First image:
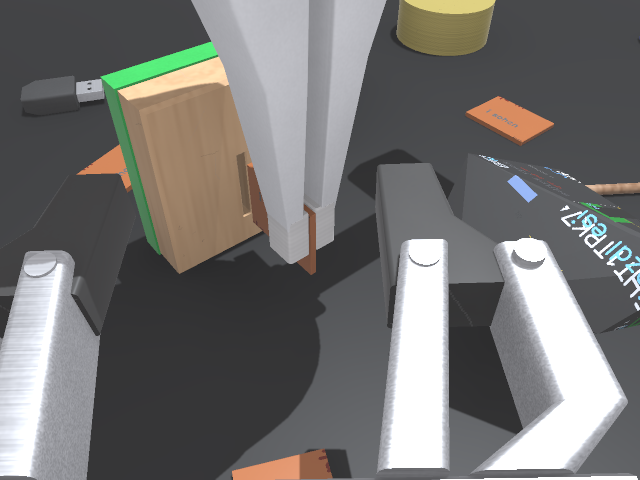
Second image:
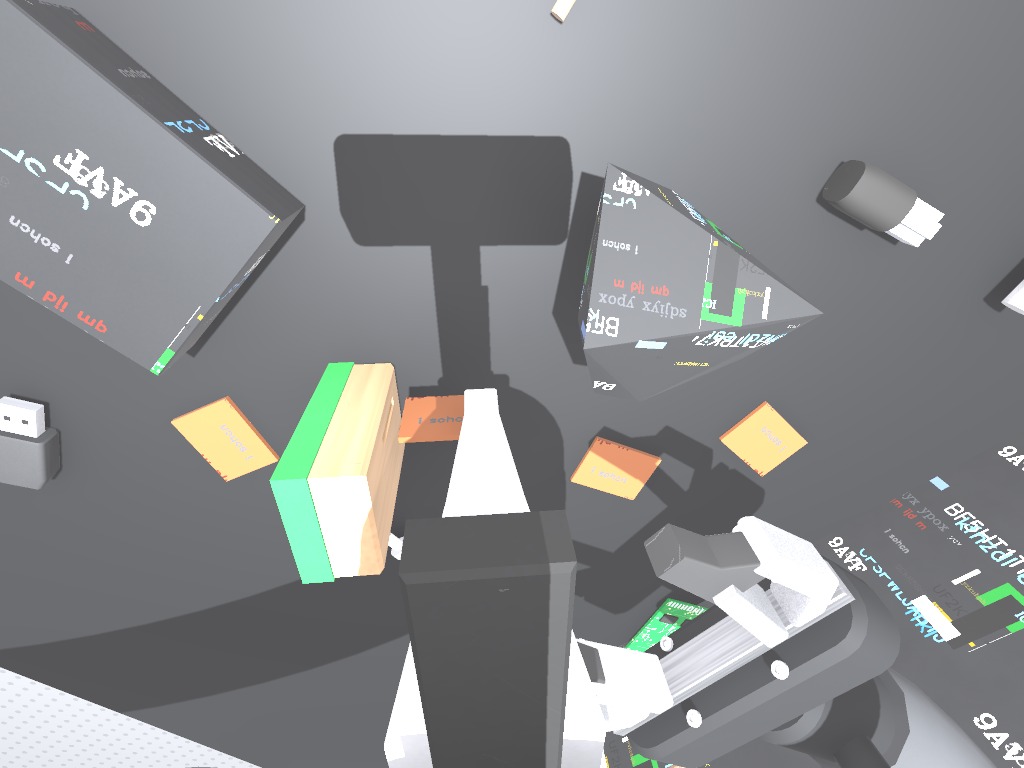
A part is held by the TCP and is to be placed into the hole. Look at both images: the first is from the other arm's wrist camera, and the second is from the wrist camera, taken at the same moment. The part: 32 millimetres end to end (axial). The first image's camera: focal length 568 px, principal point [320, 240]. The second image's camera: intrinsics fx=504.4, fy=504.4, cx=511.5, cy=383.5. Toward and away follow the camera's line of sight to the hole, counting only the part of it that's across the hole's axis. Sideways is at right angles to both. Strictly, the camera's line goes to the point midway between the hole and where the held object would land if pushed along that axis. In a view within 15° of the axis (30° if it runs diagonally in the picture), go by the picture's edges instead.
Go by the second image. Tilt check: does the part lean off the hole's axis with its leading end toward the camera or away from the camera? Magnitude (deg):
0 deg

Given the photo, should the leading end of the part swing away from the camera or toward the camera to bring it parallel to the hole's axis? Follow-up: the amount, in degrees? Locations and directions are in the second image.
0 deg

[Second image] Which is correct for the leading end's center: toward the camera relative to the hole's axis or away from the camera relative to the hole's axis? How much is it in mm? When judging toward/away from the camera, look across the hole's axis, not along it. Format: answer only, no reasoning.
0 mm

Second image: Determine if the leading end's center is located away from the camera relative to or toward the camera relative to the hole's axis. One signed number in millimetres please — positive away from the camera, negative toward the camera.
0
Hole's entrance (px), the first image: [244, 185]
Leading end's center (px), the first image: [252, 193]
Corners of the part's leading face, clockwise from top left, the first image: [246, 164], [252, 161], [257, 219], [252, 221]
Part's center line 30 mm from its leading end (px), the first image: [309, 242]
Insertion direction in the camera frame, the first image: [-0.63, -0.54, 0.56]
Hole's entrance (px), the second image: [388, 420]
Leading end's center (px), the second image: [402, 419]
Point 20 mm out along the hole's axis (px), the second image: [449, 417]
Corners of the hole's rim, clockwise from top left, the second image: [392, 397], [393, 404], [383, 446], [382, 438]
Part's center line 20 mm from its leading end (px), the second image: [462, 416]
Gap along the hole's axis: 4 mm
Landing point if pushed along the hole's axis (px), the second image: [388, 419]
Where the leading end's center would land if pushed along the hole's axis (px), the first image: [244, 186]
